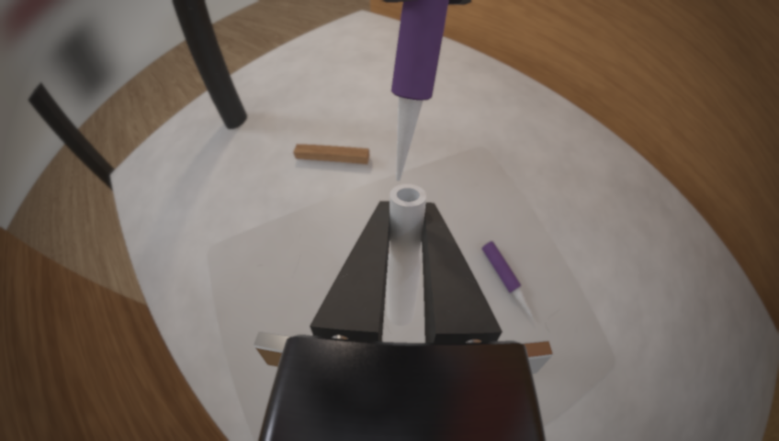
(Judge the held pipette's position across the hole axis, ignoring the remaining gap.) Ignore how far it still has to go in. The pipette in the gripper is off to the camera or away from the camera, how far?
Away from the camera, 2 mm.
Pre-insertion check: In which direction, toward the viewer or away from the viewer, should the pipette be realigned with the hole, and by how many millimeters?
Toward the viewer, 2 mm
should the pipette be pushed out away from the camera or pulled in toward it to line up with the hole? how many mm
pulled in toward the camera, 2 mm
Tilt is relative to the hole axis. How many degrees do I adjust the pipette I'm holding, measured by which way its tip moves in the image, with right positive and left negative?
6.5°
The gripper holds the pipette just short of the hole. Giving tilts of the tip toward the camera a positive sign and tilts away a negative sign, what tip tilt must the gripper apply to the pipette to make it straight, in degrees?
-6.9°
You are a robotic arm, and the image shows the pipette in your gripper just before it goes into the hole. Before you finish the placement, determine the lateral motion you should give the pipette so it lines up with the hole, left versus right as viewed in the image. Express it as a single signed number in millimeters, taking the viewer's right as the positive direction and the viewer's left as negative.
+4 mm
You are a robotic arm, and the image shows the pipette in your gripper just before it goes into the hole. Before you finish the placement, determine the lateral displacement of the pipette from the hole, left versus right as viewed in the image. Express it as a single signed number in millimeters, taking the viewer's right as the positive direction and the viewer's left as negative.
-4 mm
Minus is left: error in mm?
-4 mm
